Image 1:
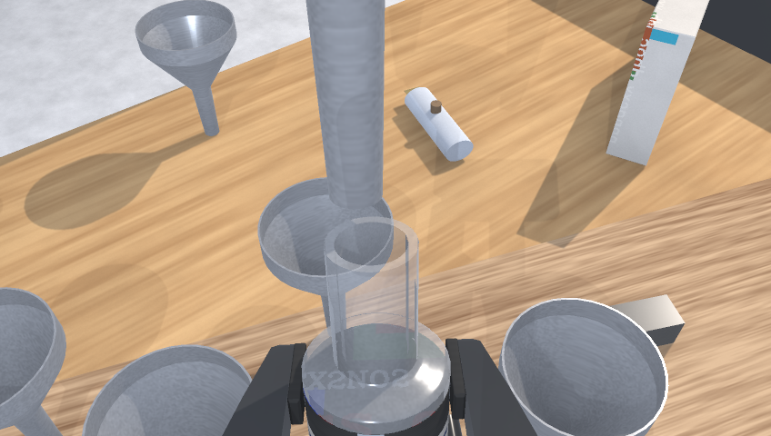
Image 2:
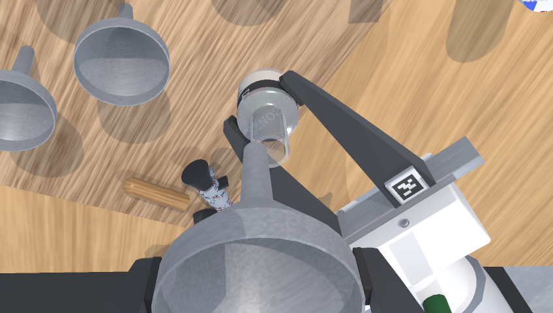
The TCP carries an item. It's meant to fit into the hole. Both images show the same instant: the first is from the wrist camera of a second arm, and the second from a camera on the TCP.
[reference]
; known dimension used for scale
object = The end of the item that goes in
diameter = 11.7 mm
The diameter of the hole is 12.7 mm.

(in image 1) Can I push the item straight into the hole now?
No. Shift the item 2 mm right and 7 mm to the near side. Then push it straight in.
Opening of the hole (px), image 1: (371, 242)
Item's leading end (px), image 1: (355, 194)
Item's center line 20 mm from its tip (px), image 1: (350, 86)
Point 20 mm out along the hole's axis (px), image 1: (367, 137)
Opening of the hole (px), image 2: (270, 151)
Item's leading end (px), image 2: (255, 151)
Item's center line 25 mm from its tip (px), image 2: (256, 189)
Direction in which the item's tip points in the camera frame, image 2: [-0.05, -0.55, 0.84]
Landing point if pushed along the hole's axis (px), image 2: (255, 144)
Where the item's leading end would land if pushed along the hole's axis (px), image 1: (357, 220)
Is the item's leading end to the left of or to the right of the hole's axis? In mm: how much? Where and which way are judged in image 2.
6 mm left
